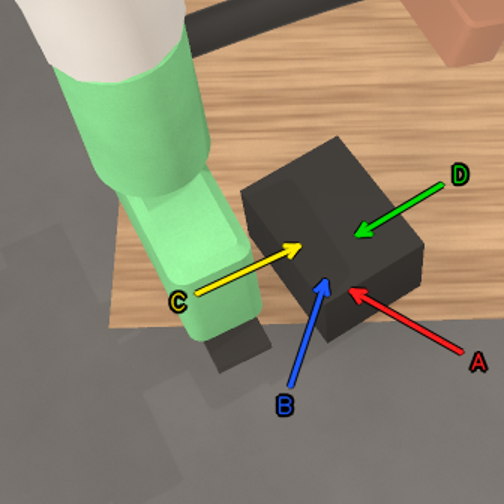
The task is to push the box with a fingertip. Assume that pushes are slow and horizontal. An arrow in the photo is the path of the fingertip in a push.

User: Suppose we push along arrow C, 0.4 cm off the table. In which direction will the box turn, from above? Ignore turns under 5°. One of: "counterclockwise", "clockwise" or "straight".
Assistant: clockwise
